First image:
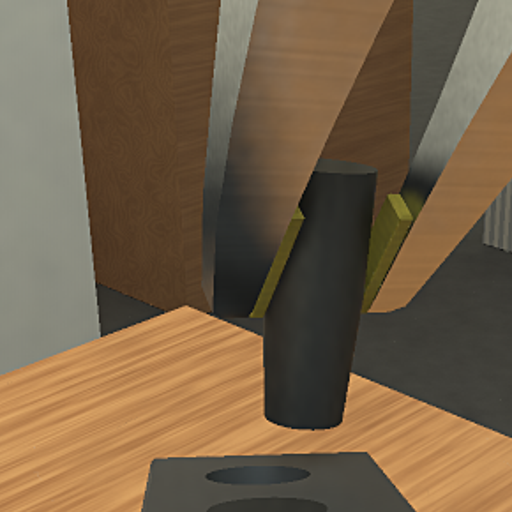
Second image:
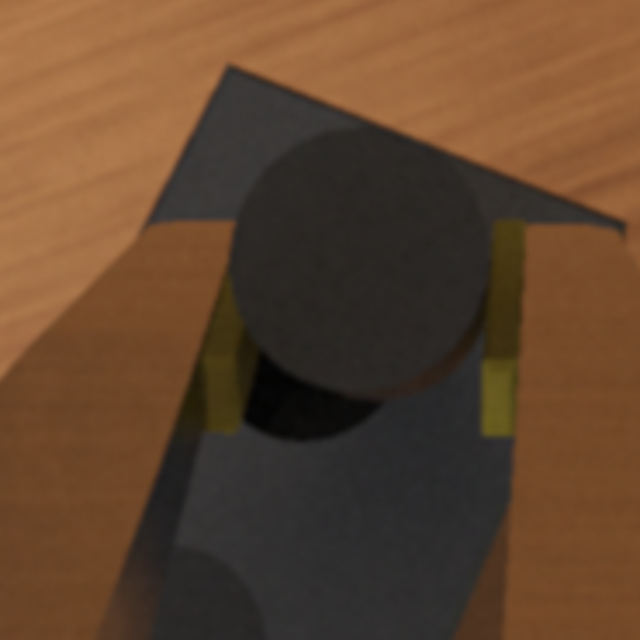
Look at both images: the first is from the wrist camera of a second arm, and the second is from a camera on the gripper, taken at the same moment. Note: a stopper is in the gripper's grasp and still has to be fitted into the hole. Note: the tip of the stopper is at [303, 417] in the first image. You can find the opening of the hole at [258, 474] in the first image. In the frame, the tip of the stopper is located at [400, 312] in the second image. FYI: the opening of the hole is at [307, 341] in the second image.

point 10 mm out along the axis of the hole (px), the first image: [256, 406]
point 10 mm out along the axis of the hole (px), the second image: [295, 301]
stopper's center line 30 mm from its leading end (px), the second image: [368, 269]
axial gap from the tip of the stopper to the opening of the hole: 7.9 mm
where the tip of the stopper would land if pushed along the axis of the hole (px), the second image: [405, 343]
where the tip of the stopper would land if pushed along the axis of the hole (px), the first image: [304, 470]
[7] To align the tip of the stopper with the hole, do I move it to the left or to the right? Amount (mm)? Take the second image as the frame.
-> left, 7.1 mm
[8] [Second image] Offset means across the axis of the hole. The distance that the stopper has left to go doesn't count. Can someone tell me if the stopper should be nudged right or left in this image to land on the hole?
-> It should be nudged left.
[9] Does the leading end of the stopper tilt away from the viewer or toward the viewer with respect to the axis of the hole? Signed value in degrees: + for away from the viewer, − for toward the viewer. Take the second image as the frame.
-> 11
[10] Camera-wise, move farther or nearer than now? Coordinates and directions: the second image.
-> Farther
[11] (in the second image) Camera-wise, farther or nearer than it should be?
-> Nearer
